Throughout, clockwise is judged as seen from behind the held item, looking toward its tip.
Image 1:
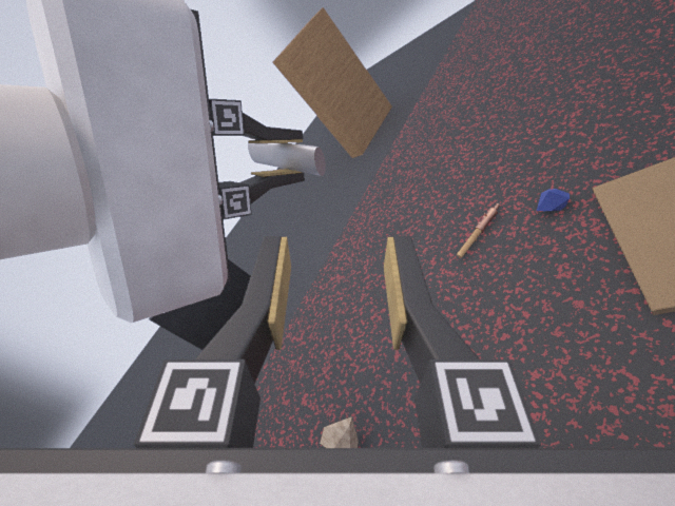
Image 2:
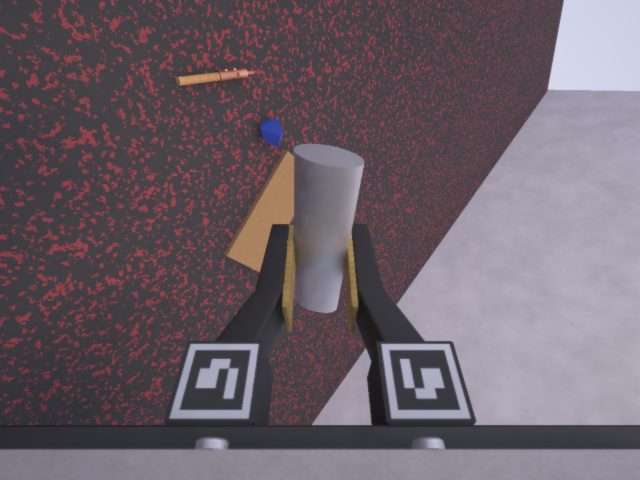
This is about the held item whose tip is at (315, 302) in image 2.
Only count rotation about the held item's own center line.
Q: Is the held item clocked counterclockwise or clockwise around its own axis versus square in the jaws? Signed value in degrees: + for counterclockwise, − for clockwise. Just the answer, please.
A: -16
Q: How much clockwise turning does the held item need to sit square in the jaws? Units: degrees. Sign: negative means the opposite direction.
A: -16
